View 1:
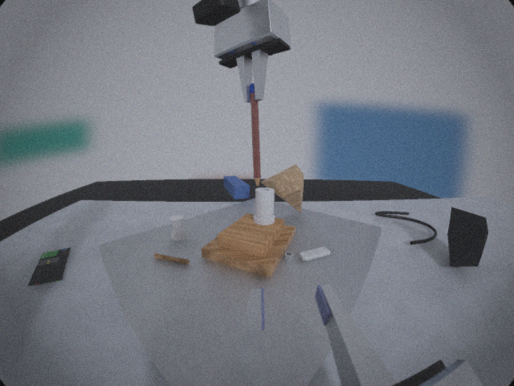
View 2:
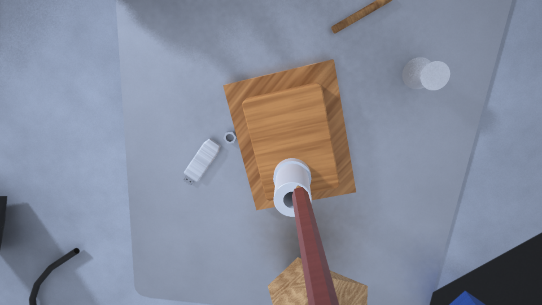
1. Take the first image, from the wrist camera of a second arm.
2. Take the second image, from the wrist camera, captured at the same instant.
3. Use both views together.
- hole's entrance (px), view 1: (264, 189)
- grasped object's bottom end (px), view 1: (257, 187)
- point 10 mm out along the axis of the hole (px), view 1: (265, 182)
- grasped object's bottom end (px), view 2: (298, 185)
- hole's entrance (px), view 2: (292, 200)
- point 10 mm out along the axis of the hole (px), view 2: (292, 207)
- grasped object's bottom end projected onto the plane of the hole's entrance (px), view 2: (297, 183)
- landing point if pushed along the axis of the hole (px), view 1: (257, 190)

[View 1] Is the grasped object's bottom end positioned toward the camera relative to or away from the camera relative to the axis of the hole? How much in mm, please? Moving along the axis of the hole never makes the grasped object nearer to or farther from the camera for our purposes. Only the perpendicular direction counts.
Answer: toward, 8.0 mm

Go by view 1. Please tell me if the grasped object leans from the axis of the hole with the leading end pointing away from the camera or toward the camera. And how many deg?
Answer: toward, 2°

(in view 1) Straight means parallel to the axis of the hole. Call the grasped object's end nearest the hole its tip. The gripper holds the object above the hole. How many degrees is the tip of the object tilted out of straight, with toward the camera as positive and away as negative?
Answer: +2°

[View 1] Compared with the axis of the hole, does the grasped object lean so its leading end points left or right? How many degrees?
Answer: right, 3°

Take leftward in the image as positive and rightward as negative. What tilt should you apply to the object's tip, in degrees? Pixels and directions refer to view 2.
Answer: -4°

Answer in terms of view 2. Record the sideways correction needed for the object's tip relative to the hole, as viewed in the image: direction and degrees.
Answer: Right, 4°
